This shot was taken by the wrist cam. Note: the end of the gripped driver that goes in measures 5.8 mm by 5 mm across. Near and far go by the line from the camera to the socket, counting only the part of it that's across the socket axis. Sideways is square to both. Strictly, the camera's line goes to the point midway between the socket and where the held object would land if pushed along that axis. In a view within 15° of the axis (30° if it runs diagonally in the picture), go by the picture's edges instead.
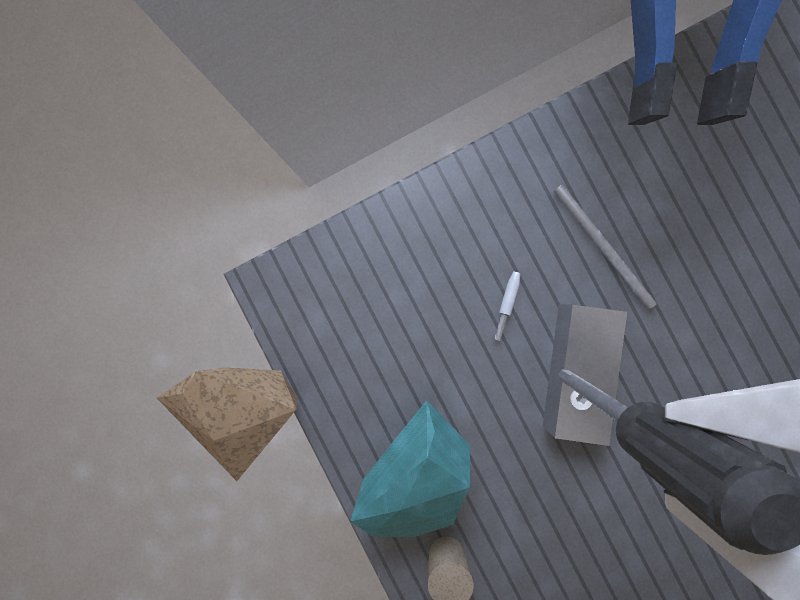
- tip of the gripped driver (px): (564, 375)
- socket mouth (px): (582, 399)
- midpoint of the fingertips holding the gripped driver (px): (669, 452)
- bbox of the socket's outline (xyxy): [576, 394, 587, 404]
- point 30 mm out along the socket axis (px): (607, 414)
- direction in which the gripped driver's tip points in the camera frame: [0.05, -0.06, 1.00]
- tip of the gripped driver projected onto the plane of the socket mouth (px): (527, 356)

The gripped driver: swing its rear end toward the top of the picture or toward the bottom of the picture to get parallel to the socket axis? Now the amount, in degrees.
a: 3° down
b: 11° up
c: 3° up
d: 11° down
c

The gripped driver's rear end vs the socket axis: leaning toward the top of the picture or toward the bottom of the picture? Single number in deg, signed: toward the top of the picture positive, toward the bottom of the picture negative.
-3

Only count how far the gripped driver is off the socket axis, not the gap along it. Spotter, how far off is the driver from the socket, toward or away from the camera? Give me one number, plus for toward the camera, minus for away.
+39.5 mm

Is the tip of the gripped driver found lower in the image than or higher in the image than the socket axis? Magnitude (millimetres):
higher, 6.4 mm
